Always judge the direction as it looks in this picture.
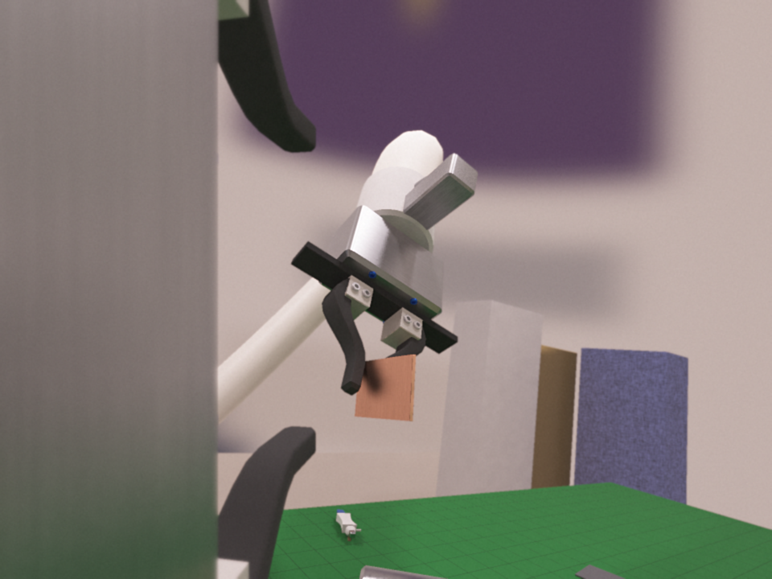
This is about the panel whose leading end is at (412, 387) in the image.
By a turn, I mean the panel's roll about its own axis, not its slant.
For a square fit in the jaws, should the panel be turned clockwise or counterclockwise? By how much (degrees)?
20 degrees clockwise
